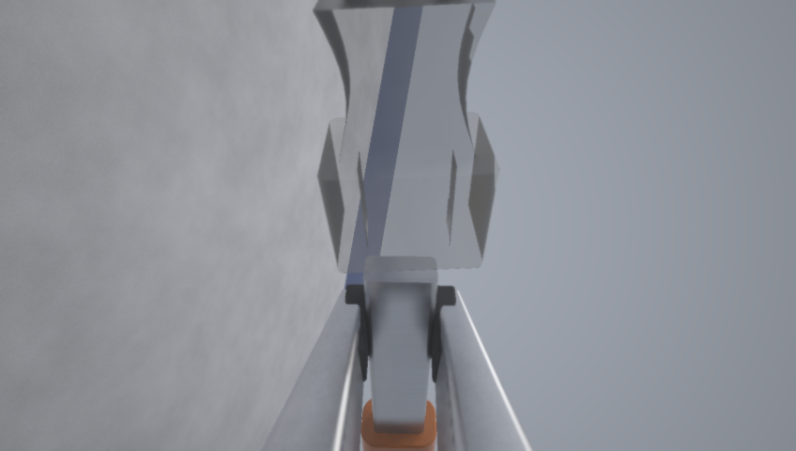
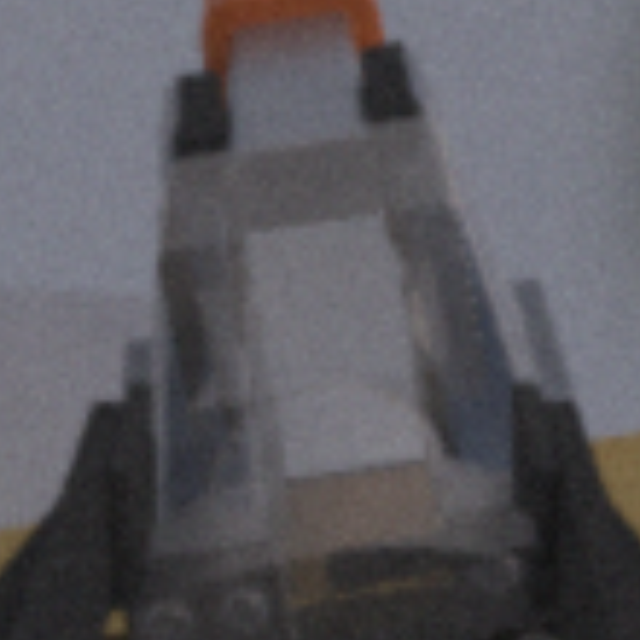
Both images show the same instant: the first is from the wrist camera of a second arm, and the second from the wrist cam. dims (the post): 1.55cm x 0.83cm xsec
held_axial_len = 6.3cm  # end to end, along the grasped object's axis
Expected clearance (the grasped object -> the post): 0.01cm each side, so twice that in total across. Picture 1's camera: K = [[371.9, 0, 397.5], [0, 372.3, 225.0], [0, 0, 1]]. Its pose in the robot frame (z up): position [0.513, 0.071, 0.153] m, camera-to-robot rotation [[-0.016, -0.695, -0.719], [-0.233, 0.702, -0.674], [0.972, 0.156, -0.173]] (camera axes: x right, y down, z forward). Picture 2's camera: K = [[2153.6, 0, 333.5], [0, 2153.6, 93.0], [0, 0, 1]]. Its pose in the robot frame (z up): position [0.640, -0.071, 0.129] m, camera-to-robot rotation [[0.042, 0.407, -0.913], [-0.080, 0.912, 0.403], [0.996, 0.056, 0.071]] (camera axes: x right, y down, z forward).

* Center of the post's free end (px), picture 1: [400, 268]
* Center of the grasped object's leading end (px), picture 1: [407, 234]
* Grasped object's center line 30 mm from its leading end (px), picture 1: [404, 81]
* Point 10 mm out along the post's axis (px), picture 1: [401, 230]
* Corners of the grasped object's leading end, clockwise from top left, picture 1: [345, 206], [466, 201], [483, 268], [337, 274]
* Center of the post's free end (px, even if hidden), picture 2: [303, 185]
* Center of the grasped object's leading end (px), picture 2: [320, 224]
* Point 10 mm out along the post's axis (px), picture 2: [305, 214]
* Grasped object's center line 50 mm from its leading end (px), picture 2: [328, 515]
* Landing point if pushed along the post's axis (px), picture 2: [318, 195]
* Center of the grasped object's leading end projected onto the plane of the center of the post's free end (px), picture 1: [407, 272]
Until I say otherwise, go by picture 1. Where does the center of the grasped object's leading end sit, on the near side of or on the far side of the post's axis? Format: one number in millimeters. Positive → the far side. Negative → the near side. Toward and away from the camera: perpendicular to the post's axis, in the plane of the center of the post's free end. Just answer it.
-1.2
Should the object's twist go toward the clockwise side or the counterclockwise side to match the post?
clockwise
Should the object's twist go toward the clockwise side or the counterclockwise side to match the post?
clockwise
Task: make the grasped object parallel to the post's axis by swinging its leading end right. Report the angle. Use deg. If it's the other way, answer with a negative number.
-2
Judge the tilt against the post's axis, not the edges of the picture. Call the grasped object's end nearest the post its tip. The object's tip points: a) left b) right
b
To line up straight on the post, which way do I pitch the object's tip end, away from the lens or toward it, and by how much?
Toward the lens, 8°
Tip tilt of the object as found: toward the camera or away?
As found, the tip is tilted 8° away from the camera.
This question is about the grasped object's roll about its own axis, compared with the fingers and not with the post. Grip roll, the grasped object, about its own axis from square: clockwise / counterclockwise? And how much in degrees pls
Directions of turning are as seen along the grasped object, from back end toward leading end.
Counterclockwise, 10 deg
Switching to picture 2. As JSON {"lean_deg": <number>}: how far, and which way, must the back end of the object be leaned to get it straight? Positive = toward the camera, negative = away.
{"lean_deg": 8}
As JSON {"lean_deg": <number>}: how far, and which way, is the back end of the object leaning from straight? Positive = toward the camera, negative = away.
{"lean_deg": -8}
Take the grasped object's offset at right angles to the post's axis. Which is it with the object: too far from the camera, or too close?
Too far from the camera, 1.1 mm.
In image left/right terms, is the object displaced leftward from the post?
No
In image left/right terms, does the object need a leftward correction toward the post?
Yes
